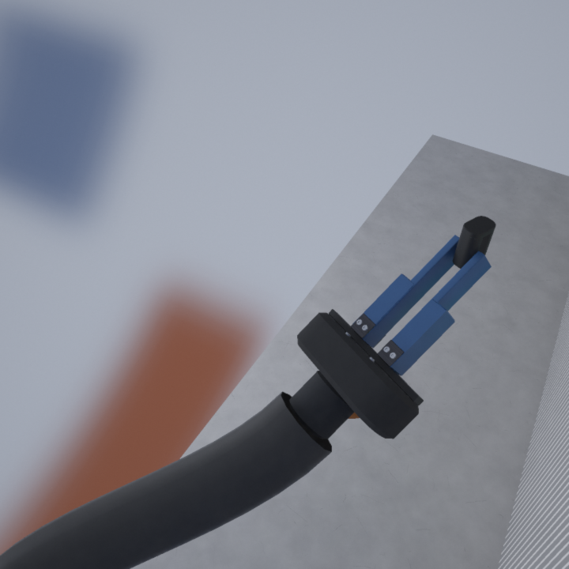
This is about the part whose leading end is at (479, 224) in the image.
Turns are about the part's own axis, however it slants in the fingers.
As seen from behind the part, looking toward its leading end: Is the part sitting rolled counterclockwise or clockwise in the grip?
clockwise
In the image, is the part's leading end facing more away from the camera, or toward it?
toward
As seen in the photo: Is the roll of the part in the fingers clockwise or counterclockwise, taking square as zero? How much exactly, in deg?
7° counterclockwise
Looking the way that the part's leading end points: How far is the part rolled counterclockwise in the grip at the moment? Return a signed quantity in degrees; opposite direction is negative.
-7
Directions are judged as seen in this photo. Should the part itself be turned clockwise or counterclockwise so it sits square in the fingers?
clockwise
